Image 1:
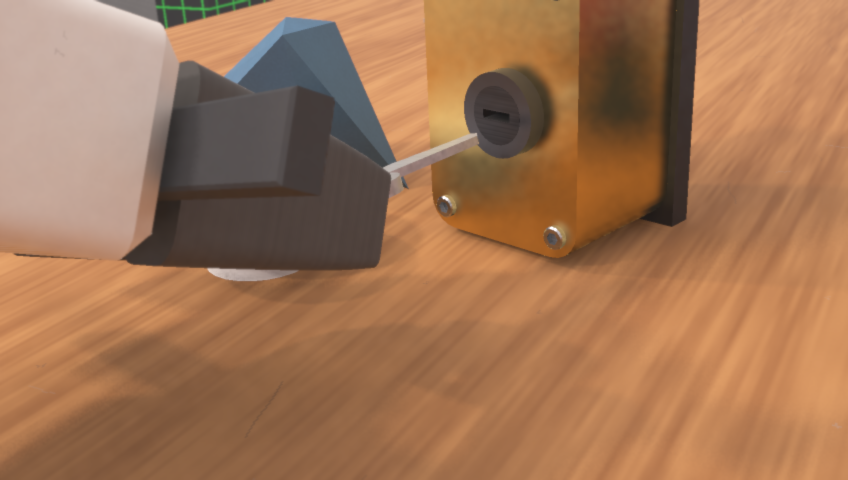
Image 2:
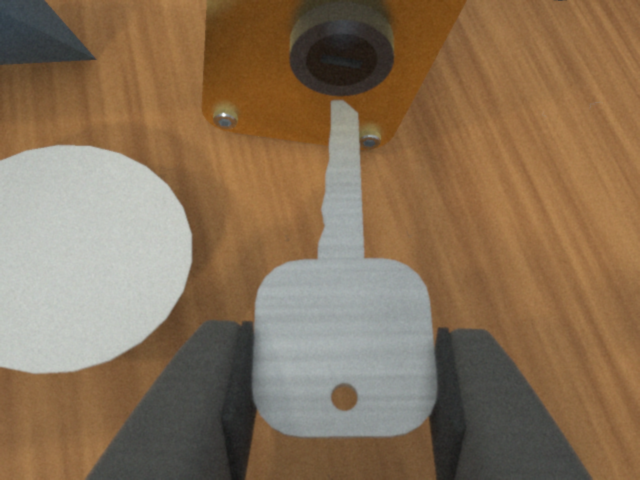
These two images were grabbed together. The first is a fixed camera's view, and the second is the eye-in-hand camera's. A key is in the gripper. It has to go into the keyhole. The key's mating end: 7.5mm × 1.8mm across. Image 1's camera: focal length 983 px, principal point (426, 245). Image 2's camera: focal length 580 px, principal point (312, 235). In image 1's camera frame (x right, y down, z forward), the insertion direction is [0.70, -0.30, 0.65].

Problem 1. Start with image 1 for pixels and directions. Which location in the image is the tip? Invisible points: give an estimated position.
(473, 137)

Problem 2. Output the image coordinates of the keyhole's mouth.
(496, 115)

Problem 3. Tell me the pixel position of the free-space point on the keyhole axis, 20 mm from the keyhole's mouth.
(434, 136)

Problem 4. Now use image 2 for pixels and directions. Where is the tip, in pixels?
(337, 103)

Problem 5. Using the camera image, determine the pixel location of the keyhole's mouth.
(341, 61)

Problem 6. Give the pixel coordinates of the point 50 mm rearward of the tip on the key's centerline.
(343, 371)

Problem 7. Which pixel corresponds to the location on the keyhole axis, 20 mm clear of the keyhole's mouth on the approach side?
(341, 148)

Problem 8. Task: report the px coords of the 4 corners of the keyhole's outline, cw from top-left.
(322, 53), (363, 60), (360, 68), (320, 61)

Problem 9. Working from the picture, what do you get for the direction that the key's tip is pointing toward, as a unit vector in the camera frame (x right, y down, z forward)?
[0.00, -0.91, 0.42]

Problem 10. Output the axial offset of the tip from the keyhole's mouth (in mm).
7.6 mm

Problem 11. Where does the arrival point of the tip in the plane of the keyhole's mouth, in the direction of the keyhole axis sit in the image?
(337, 72)

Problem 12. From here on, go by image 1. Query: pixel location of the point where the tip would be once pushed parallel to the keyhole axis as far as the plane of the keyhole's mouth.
(496, 129)

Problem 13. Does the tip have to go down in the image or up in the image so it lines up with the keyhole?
up

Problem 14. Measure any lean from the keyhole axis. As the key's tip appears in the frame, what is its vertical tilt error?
Tip tilted up

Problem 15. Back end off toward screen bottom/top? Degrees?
Toward screen bottom, 2.4°

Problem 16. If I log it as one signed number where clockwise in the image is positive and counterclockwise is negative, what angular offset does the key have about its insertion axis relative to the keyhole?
-13.9°

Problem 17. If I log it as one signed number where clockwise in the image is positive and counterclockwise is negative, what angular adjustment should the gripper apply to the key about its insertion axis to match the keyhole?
13.9°

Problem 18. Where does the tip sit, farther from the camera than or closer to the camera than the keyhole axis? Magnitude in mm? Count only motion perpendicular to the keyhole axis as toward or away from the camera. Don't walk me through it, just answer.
farther, 1.3 mm

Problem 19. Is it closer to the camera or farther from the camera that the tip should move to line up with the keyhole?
closer
